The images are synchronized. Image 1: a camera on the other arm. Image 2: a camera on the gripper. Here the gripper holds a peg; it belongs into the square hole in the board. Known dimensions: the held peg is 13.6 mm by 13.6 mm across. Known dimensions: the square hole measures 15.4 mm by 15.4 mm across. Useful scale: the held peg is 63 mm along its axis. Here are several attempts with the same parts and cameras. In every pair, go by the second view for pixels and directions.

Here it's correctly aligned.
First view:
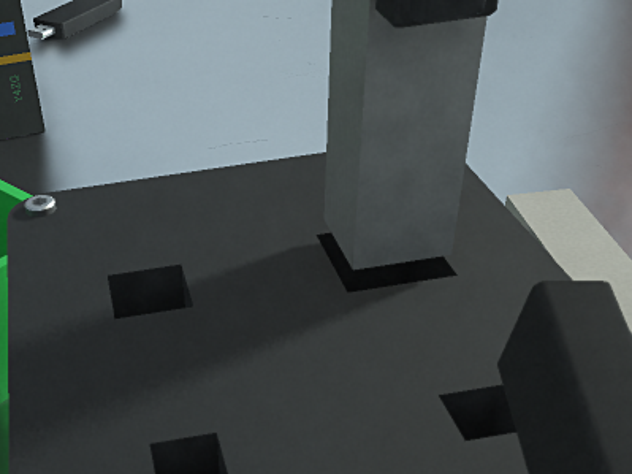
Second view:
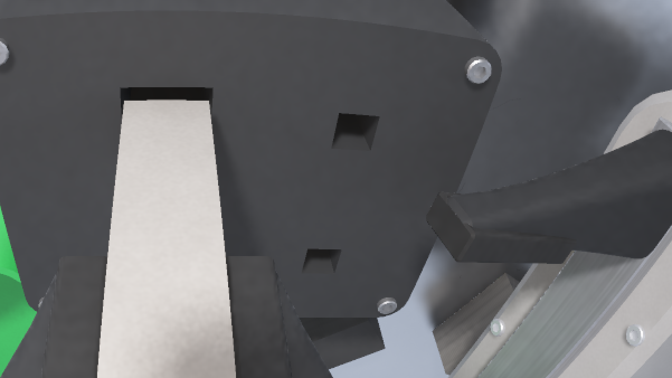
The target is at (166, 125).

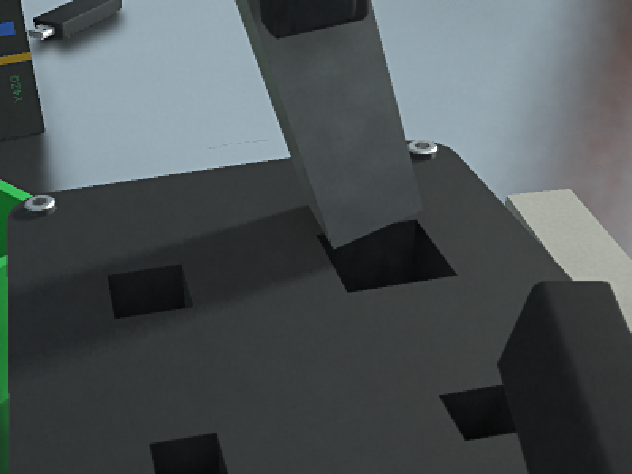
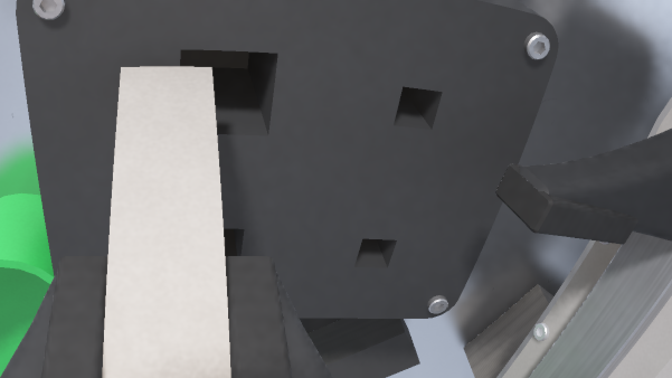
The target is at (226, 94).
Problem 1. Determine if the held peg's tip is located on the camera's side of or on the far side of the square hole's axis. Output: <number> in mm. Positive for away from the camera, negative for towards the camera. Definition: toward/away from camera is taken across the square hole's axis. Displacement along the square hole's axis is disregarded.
-1

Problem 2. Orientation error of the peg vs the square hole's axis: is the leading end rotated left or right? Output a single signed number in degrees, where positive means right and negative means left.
2.2
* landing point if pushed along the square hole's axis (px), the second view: (166, 92)

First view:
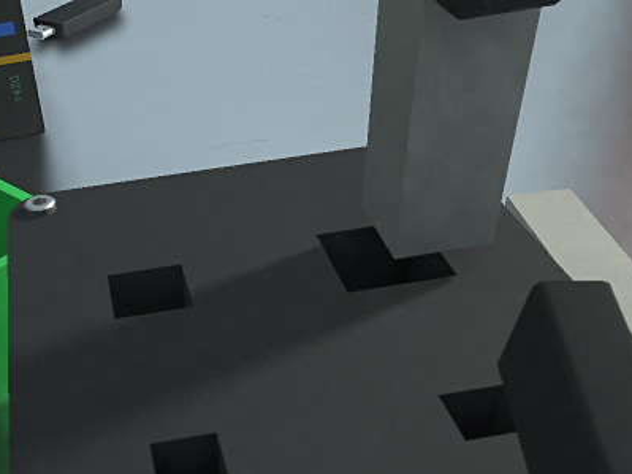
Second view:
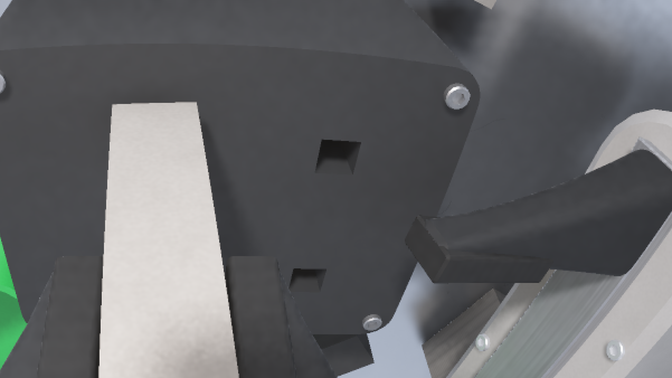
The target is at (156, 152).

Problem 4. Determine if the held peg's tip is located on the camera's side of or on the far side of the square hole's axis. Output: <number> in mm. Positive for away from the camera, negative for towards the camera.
-6

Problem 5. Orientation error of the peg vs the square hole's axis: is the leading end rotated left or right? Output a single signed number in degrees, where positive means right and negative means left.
-2.4
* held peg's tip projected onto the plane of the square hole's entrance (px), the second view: (155, 125)

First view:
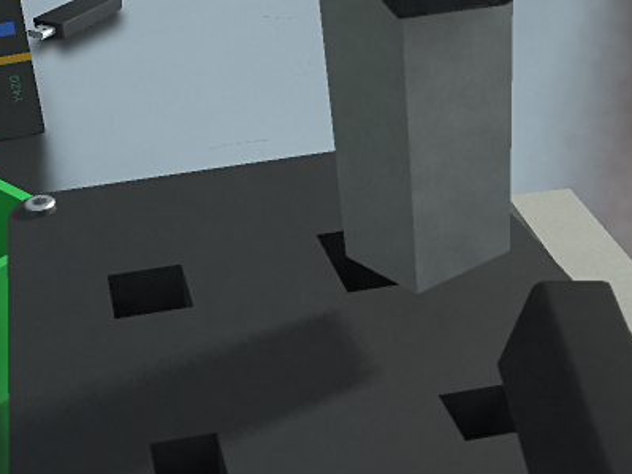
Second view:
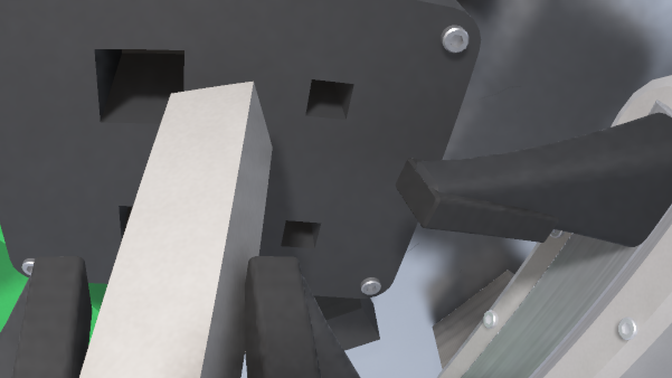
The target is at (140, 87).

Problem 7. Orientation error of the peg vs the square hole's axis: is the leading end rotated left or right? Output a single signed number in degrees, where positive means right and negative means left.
6.8
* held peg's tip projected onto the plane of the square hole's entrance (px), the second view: (222, 93)

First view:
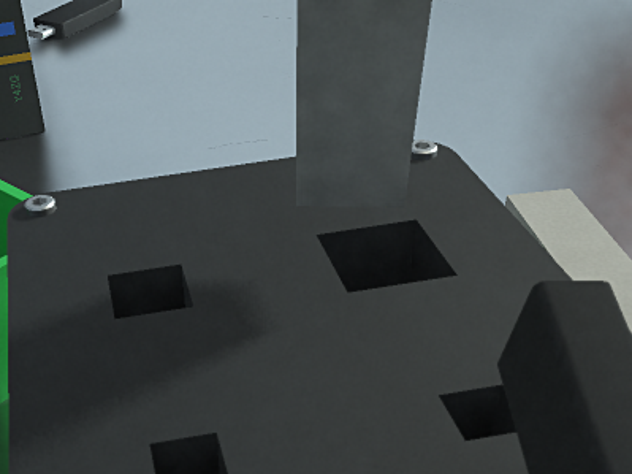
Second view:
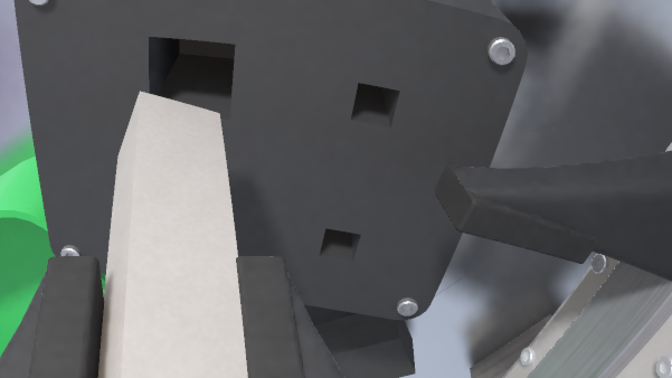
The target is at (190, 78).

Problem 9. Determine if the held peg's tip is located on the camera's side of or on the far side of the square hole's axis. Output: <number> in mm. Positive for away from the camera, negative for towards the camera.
5

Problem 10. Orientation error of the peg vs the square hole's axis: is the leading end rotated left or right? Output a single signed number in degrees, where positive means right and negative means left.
-12.4
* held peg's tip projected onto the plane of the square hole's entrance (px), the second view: (181, 101)

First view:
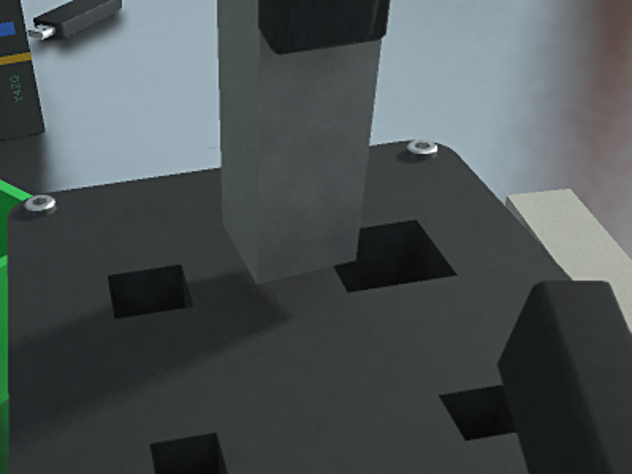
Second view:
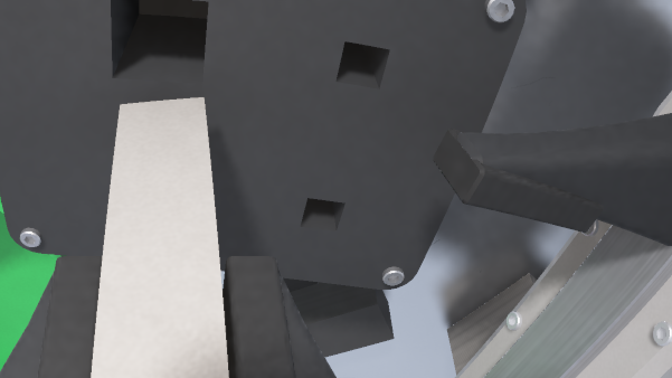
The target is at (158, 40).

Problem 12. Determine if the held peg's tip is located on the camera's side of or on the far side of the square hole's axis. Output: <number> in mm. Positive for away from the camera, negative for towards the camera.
14

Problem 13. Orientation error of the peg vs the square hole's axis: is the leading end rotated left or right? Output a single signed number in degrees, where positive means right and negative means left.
-6.3
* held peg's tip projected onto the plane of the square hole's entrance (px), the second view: (170, 116)
